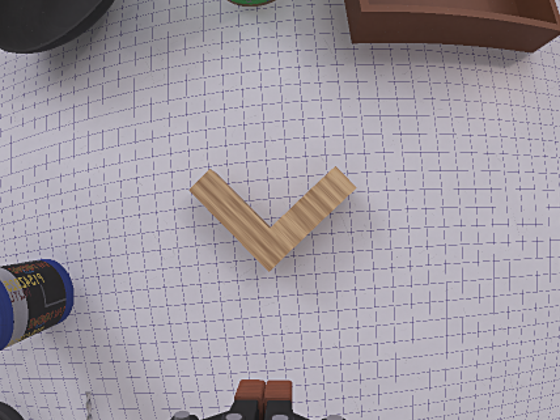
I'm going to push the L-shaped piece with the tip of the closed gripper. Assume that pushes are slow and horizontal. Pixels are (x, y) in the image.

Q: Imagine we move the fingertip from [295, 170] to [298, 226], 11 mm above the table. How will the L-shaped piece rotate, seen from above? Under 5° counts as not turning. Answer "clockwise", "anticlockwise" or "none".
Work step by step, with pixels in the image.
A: In the image, it goes mostly down.
The center of mass is at [272, 214].
The push's line passes right of the center of mass.
Pushing down, right of the center of mass, turns it clockwise.
Answer: clockwise
